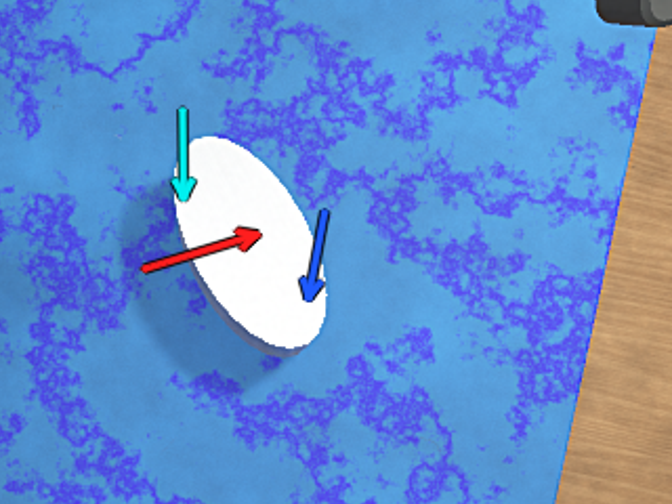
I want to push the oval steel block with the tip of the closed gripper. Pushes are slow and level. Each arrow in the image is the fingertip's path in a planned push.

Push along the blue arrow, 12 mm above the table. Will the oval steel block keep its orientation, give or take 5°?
No

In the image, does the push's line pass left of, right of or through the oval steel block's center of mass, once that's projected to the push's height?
Right of it

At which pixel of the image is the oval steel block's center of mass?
(248, 251)

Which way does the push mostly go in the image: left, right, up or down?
down
